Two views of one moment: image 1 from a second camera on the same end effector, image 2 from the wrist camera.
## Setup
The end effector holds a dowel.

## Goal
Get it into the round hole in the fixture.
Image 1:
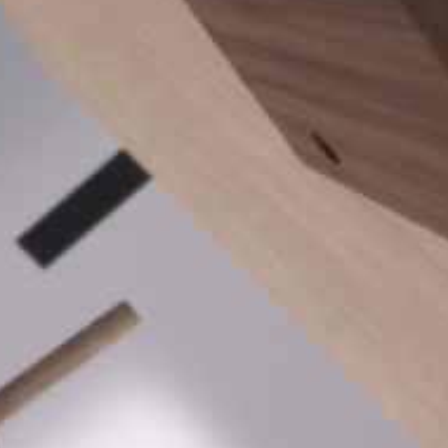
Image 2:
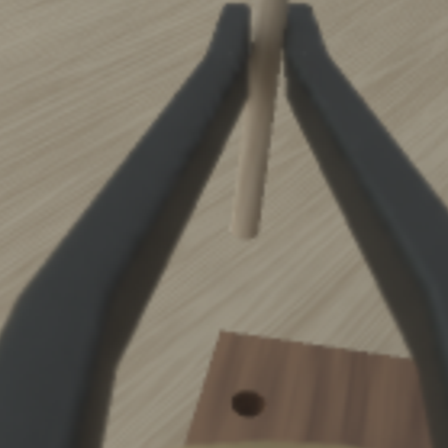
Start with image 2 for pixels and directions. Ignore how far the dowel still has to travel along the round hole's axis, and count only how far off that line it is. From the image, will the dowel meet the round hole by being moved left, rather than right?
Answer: No
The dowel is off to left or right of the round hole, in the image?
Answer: Left
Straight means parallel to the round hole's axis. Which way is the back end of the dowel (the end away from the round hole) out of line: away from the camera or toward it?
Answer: Toward it
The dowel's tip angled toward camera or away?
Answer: away
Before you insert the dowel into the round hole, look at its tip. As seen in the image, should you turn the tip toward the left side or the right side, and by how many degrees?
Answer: The right side, 5 degrees
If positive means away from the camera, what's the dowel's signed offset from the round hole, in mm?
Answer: +2 mm
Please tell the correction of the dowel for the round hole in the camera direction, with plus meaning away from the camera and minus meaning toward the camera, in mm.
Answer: -2 mm
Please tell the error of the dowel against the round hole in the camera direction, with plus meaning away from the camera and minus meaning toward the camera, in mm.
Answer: +2 mm
